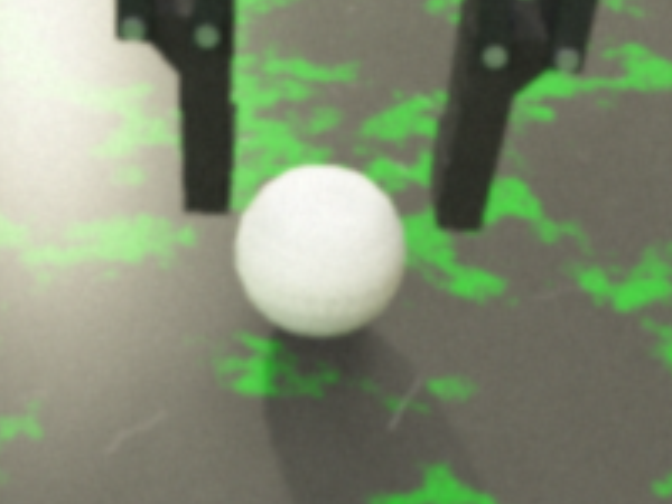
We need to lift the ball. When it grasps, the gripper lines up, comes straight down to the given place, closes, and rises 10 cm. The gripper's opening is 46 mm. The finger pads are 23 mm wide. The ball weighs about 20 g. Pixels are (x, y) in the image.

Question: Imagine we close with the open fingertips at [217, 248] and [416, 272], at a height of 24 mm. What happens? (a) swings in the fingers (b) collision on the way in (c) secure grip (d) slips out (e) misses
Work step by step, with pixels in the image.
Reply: Way in: clear.
The fingers overlap it by 16 mm from their tips.
Width at the pads: 38 mm
Once gripped, the pads press on it about 10° from head-on.
Weight: about 20 g
Center of mass: [320, 251], 8 mm horizontally from the middle of where it's gripped
The pads can hold that.
Answer: c
